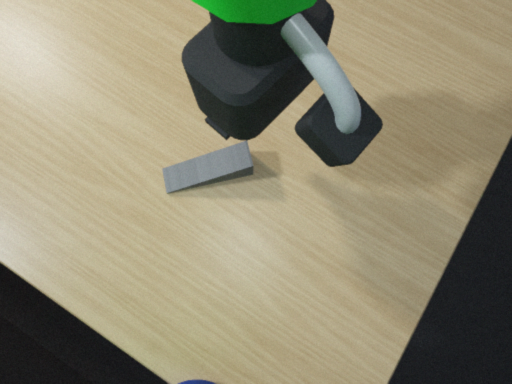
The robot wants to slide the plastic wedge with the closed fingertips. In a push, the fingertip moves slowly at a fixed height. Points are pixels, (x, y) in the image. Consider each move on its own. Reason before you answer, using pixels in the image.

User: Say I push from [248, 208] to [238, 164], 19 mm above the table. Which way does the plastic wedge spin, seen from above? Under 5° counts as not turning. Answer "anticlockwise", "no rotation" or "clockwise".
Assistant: Center of mass: [218, 166]
Looking along the push, its line passes 19 mm right of the center of mass.
Pushing on the right turns it counterclockwise.
Answer: anticlockwise

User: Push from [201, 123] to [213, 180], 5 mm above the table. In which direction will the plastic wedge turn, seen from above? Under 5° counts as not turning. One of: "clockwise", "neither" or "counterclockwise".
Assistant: Center of mass: [218, 166]
Looking along the push, its line passes 8 mm right of the center of mass.
Pushing on the right turns it counterclockwise.
Answer: counterclockwise

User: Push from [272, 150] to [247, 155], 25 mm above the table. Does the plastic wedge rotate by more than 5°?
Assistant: Center of mass: [218, 166]
The line of the push goes through the center of mass.
That leaves almost no lever to turn it.
Answer: No.

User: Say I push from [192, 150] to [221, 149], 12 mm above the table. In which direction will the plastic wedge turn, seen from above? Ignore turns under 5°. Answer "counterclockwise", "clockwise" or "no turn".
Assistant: Center of mass: [218, 166]
Looking along the push, its line passes 17 mm left of the center of mass.
The fingertip meets that side 78° from head-on, so it slides along it, and the force ends up near the center of mass.
Answer: no turn

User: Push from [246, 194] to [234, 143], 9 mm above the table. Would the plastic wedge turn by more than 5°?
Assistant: Center of mass: [218, 166]
Looking along the push, its line passes 21 mm right of the center of mass.
Pushing on the right turns it counterclockwise.
Answer: Yes.

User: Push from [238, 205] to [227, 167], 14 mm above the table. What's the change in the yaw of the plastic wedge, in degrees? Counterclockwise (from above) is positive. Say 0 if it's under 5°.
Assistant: Center of mass: [218, 166]
Looking along the push, its line passes 8 mm right of the center of mass.
Pushing on the right turns it counterclockwise.
Answer: 21

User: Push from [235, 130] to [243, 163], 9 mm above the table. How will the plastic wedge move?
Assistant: Center of mass: [218, 166]
Looking along the push, its line passes 25 mm left of the center of mass.
Pushing on the left turns it clockwise.
Answer: It slides, and turns clockwise by about 30° (seen from above).

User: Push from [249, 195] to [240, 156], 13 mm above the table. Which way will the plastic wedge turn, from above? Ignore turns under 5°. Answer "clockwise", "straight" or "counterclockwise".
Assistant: Center of mass: [218, 166]
Looking along the push, its line passes 23 mm right of the center of mass.
Pushing on the right turns it counterclockwise.
Answer: counterclockwise
